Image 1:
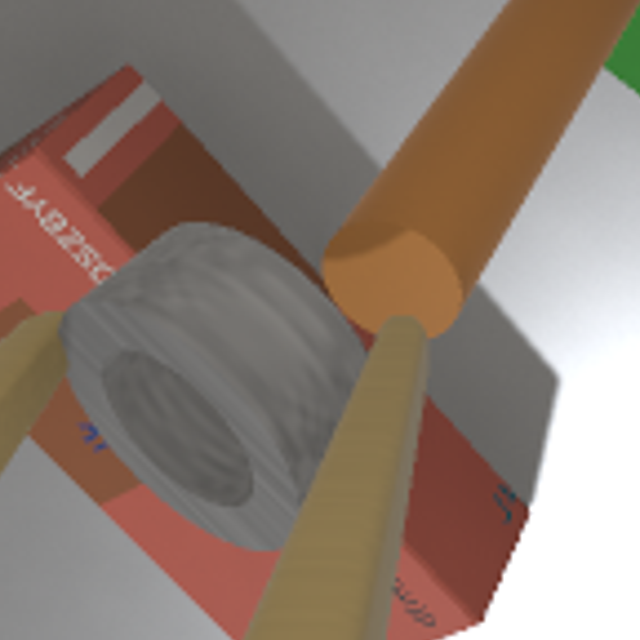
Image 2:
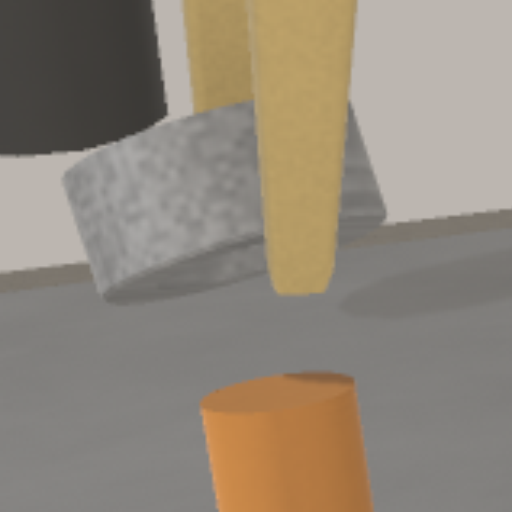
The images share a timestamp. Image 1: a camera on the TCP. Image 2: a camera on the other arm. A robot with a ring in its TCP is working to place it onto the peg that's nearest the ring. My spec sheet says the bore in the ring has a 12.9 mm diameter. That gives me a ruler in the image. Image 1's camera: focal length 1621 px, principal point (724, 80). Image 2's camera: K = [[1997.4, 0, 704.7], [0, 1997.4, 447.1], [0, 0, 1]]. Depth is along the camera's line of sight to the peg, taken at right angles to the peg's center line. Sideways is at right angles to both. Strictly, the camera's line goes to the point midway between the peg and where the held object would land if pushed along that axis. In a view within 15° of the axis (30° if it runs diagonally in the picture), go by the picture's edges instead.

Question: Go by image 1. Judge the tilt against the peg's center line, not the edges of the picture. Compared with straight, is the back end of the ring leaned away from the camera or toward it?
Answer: Away from the camera
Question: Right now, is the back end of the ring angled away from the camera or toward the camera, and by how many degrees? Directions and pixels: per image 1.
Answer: Away from the camera, 16 degrees
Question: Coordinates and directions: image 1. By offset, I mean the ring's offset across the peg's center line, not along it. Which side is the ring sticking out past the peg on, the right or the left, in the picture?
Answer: left
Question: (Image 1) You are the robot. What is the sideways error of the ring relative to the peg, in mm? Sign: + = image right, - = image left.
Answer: -4 mm
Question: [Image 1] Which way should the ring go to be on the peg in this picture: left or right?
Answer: right
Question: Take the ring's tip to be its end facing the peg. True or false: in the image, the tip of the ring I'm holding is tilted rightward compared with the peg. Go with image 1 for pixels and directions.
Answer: True
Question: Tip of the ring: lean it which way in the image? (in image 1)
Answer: Left
